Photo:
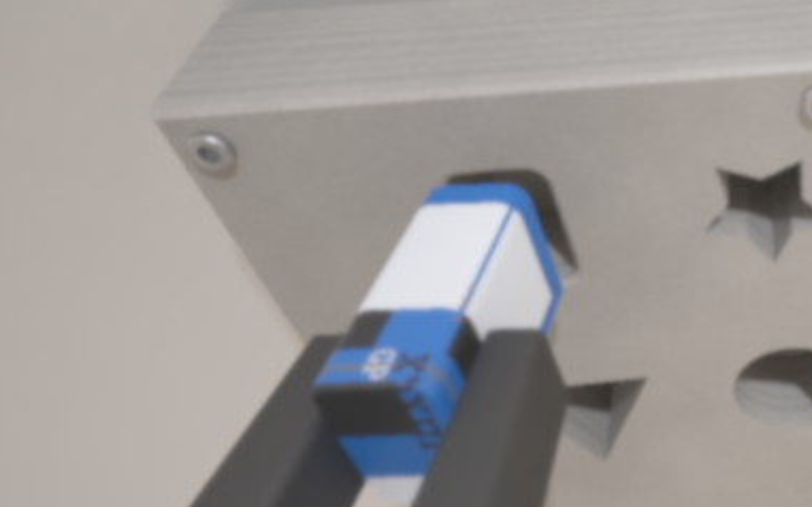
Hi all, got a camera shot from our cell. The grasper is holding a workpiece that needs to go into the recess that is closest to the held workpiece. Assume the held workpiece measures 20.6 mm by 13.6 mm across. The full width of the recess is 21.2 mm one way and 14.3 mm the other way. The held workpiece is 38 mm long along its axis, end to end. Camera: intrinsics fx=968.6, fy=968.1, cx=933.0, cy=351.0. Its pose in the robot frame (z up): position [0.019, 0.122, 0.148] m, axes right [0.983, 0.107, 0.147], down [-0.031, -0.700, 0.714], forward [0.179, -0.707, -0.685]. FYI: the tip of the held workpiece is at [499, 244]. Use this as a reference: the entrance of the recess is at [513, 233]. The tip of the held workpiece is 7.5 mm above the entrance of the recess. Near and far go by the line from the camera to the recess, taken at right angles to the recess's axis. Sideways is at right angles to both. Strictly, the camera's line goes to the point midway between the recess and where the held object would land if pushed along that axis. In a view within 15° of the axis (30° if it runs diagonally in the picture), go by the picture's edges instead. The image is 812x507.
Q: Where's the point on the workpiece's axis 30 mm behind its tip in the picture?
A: [426, 398]

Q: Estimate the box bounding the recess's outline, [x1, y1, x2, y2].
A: [437, 170, 581, 290]

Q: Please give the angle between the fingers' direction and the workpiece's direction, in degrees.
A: 0 deg

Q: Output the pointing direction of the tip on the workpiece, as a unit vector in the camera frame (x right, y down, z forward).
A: [-0.03, -0.69, 0.72]

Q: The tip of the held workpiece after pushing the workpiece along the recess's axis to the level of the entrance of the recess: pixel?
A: [508, 211]

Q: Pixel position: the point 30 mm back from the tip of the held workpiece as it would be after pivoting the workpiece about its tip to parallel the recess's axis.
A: [459, 403]

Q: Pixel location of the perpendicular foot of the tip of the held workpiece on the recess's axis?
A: [506, 266]

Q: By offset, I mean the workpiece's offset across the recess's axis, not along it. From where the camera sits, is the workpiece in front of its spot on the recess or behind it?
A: in front

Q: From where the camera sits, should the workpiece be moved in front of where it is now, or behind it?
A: behind

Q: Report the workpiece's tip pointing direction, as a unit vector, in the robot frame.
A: [0.12, -0.03, -0.99]

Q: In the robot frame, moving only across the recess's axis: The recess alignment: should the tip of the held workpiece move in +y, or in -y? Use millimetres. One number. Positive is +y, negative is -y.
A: -4

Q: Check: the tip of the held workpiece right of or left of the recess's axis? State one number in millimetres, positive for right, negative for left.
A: -1

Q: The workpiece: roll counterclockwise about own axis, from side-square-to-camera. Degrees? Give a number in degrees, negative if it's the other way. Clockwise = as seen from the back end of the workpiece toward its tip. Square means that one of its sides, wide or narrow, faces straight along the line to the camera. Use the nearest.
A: 36

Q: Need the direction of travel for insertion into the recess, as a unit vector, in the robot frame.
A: [0.00, 0.00, -1.00]

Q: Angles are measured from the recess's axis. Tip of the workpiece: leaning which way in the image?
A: Right

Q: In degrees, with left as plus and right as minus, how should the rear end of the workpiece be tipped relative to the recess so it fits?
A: -7°
